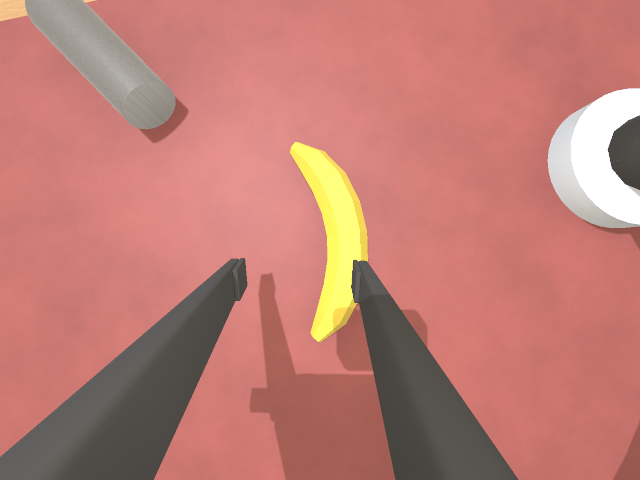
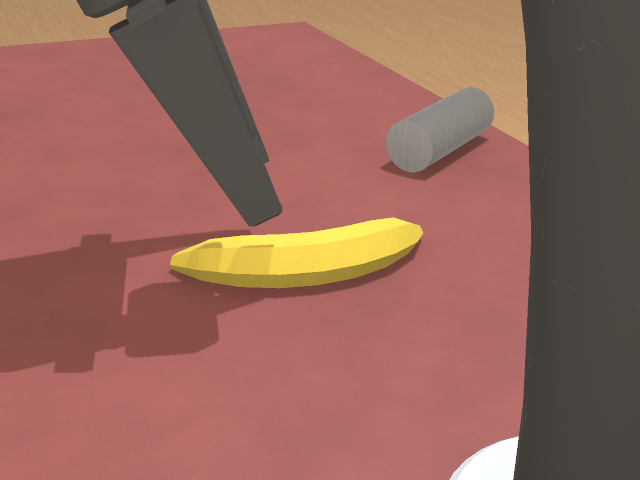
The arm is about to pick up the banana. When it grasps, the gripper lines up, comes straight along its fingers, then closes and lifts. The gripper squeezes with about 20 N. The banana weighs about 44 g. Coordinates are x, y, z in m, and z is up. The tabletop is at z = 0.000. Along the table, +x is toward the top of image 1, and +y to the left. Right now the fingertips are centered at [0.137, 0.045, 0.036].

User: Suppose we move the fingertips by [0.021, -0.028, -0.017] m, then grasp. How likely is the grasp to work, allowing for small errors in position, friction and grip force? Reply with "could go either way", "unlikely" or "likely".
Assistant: could go either way

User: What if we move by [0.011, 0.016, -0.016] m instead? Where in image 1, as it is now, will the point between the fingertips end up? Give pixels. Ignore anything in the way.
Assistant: [274, 252]

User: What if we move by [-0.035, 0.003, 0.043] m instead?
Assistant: [283, 374]

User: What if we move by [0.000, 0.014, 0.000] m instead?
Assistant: [273, 272]
